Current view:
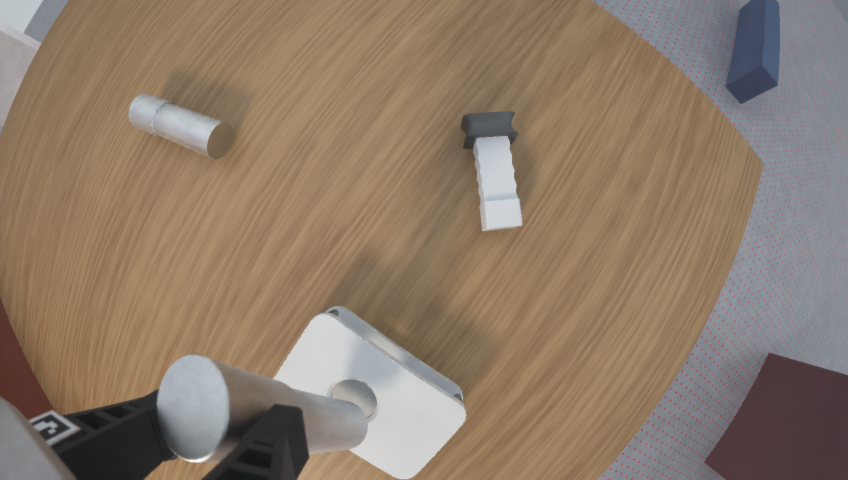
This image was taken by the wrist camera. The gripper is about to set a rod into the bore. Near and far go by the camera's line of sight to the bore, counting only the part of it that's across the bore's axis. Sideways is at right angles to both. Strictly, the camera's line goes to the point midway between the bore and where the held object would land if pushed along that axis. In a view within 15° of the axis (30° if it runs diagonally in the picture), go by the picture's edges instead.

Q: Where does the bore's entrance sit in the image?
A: (352, 402)
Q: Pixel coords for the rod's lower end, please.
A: (343, 425)
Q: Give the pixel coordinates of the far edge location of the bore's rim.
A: (343, 419)
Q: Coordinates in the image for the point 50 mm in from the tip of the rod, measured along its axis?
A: (295, 422)
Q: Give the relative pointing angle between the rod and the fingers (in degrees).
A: 32°
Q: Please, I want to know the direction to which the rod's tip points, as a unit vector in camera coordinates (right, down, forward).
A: [0.18, 0.50, 0.85]
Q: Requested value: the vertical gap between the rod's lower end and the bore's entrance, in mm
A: 18.5 mm
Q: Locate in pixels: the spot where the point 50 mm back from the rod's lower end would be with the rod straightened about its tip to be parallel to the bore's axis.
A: (314, 478)
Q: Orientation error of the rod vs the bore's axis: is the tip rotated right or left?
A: right
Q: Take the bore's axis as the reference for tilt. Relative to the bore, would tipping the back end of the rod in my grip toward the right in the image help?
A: Yes
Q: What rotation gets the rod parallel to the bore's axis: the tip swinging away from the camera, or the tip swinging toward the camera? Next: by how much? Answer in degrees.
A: toward, 22°
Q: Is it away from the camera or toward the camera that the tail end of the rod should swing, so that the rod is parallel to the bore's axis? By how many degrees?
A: away, 22°
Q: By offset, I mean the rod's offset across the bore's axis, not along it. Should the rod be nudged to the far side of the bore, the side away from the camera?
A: No
